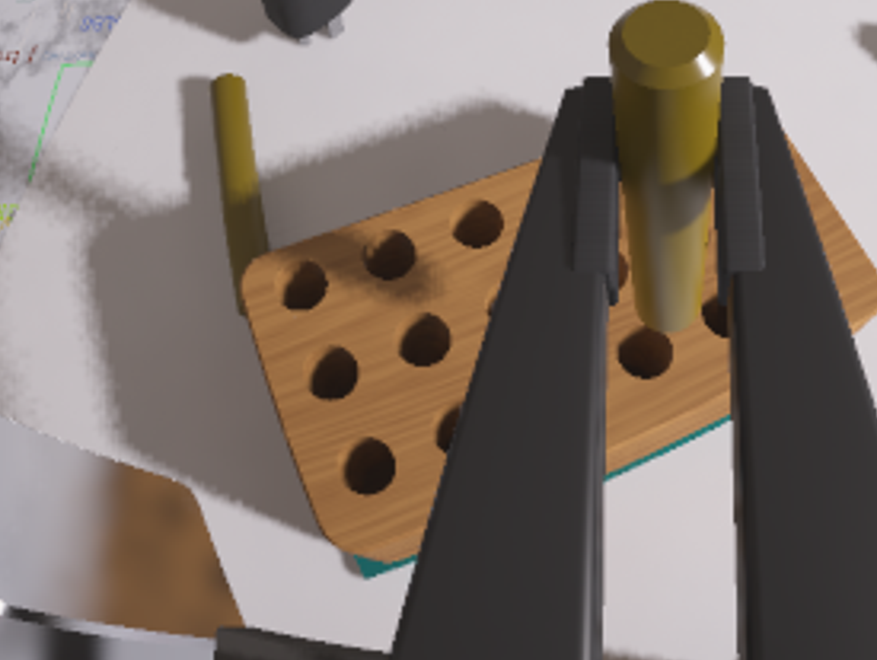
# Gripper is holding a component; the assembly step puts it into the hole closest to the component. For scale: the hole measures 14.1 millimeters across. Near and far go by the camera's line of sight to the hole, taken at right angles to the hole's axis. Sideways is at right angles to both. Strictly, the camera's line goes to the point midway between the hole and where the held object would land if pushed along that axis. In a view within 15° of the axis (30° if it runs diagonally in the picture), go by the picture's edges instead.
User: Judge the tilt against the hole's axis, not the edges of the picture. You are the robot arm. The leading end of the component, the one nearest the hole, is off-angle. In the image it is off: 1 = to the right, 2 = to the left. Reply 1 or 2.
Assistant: 1
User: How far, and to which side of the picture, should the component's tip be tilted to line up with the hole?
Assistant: 9° to the left
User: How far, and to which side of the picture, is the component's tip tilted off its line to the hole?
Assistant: 9° to the right
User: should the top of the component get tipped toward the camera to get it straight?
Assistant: no
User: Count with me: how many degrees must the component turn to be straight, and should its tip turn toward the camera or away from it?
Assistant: 4 degrees, toward the camera.
